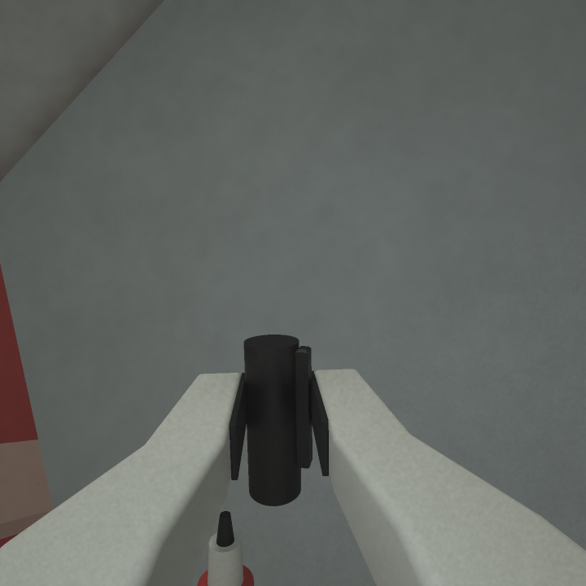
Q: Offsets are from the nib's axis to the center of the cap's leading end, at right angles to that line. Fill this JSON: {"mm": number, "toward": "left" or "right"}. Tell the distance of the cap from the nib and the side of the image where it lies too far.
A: {"mm": 10.5, "toward": "right"}
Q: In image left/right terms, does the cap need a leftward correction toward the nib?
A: Yes
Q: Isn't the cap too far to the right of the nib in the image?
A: Yes
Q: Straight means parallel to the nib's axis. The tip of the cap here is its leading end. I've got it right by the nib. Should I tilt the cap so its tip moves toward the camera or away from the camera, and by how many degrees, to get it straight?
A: Tip toward the camera, 5°
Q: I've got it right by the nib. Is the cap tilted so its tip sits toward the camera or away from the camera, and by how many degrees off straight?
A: Tip away from the camera, 5°
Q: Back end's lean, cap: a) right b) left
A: b
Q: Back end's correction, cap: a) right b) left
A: a
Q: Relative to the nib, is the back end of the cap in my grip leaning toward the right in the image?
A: No
